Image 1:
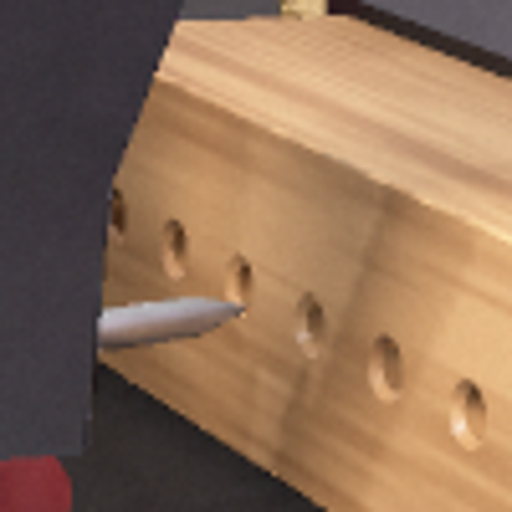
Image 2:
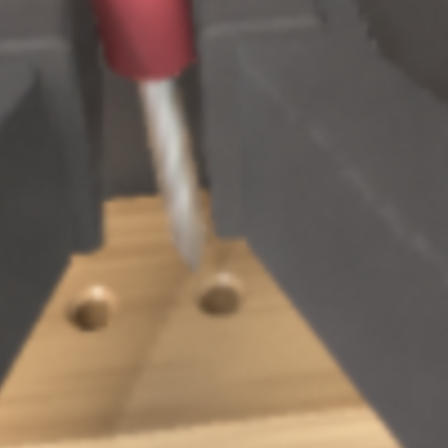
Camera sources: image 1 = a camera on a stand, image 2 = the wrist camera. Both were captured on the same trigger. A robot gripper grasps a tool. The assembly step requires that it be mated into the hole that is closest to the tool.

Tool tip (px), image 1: (248, 308)
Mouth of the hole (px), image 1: (309, 325)
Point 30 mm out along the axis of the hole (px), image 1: (4, 349)
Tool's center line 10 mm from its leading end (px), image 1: (149, 323)
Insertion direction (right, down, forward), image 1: [0.90, -0.07, 0.43]
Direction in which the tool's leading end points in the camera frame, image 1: [0.87, -0.13, 0.47]
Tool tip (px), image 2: (195, 271)
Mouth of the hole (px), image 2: (220, 294)
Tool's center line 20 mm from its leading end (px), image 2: (166, 123)
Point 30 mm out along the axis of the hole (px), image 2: (200, 88)
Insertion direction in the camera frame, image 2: [0.03, 0.75, 0.66]
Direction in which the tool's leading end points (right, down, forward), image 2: [0.09, 0.78, 0.62]
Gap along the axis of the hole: 7.7 mm
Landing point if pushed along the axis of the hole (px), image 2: (200, 317)
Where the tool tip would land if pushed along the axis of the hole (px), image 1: (324, 302)

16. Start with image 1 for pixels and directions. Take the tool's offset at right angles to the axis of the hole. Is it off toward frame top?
Yes

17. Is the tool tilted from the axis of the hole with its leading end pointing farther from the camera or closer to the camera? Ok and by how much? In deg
2° farther

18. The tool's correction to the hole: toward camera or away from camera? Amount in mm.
Away from camera, 3.1 mm.

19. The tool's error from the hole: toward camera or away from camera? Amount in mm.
Toward camera, 3.1 mm.
